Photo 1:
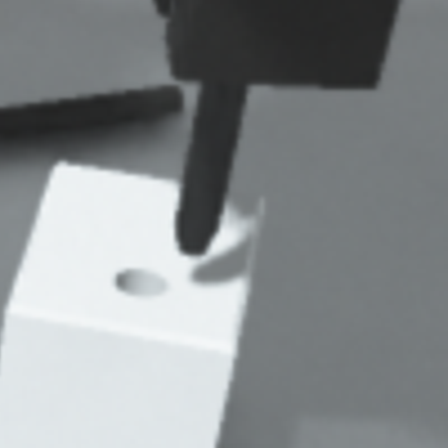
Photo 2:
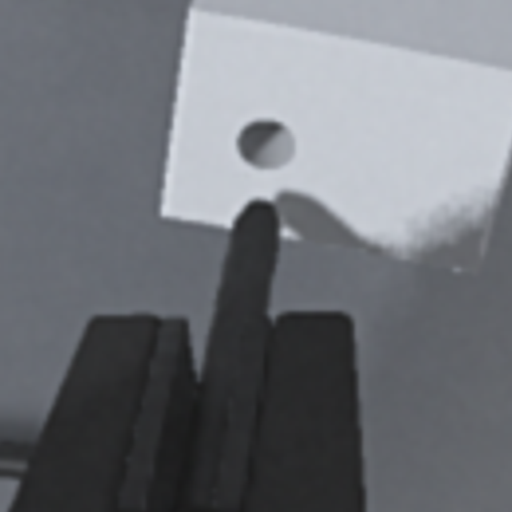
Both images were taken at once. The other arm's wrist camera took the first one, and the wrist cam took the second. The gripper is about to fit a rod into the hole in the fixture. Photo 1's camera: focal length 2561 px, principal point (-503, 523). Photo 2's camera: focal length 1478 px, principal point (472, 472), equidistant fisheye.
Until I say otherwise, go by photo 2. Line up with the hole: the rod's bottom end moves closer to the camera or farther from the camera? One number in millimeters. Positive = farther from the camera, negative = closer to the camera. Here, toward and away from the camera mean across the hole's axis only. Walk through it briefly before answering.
Photo 2: tip at (260, 211), hole at (266, 144)
Photo 1: tip at (191, 249), hole at (140, 283)
Let g be the gap along the axis, d the offset away from photo 2's camera, and s the offset to the right in photo 2
s ≈ 0.6 mm
In photo 2 it looks 5.4 mm out along the axis: 0.53 g + 0.85 d = 5.4
In photo 1 it looks 3.7 mm out along the axis: 0.86 g - 0.03 d + 0.52 s = 3.7
Solving: g = 4.1 mm, d = 3.8 mm
Answer: -3.8
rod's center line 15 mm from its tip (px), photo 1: (221, 101)
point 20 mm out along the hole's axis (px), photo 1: (176, 87)
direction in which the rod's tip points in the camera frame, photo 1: [0.00, 0.79, 0.61]
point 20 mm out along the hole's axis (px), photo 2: (236, 290)
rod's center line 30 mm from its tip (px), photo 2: (211, 466)
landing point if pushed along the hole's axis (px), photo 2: (265, 184)
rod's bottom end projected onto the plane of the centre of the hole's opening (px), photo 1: (184, 287)
